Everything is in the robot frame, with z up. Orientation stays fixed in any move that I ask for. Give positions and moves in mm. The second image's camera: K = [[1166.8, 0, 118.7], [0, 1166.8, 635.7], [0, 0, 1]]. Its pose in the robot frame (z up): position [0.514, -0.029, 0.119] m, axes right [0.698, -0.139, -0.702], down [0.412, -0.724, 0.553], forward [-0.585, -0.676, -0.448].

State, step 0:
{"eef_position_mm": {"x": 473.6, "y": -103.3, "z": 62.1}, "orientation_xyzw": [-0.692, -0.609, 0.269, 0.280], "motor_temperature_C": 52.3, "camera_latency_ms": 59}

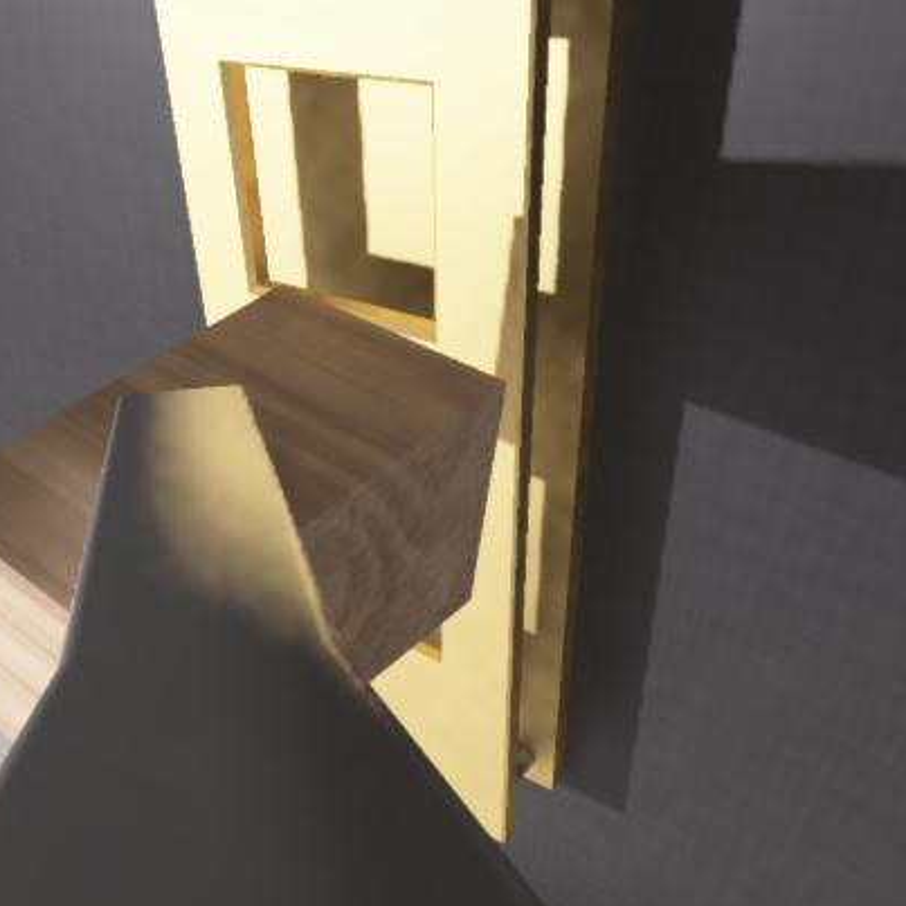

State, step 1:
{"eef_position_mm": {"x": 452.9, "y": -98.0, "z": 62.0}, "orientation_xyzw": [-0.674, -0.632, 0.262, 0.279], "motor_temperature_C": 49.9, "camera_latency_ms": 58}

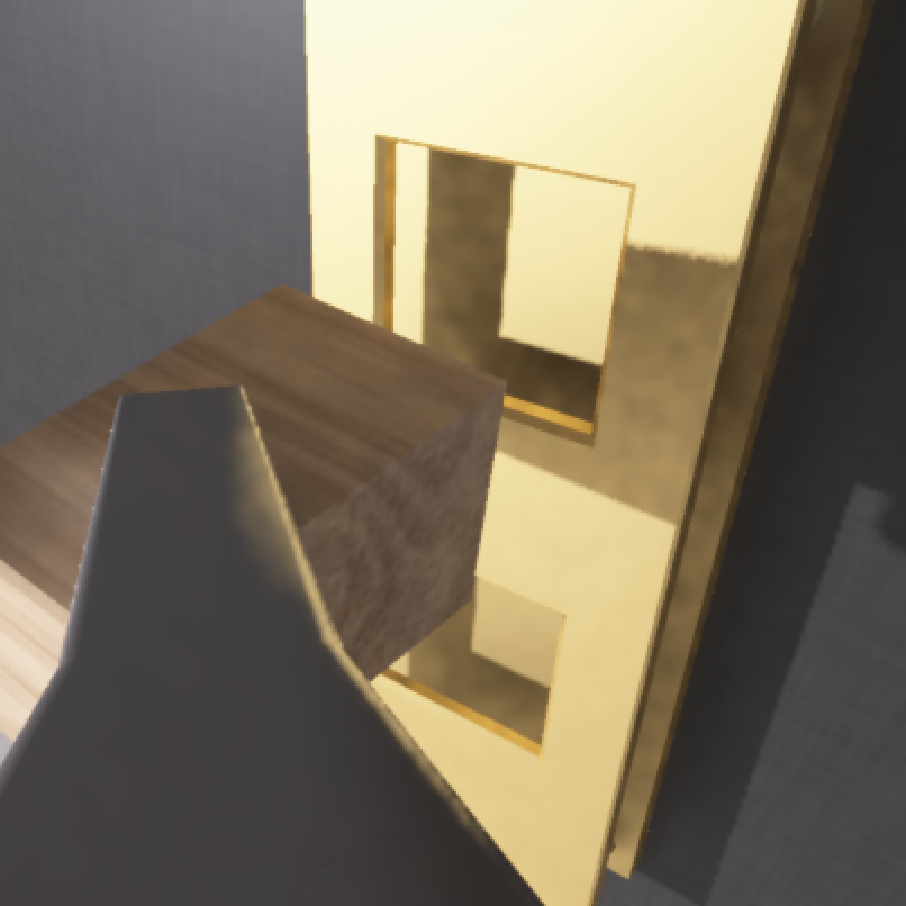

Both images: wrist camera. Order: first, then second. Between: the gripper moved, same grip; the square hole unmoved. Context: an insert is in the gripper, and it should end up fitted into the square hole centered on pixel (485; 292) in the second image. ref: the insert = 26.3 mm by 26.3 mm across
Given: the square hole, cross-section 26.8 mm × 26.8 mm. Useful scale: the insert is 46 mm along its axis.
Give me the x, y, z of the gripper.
{"x": 452.9, "y": -98.0, "z": 62.0}
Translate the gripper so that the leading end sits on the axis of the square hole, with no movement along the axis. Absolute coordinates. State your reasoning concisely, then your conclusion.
Now at {"x": 452.9, "y": -98.0, "z": 62.0}
Move by {"x": -1.6, "y": 6.7, "z": 0.0}
x: 452.9 - 1.6 = 451.3
y: -98.0 + 6.7 = -91.3
z: 62.0 + 0.0 = 62.0
Answer: {"x": 451.3, "y": -91.3, "z": 62.0}
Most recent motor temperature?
49.9 C
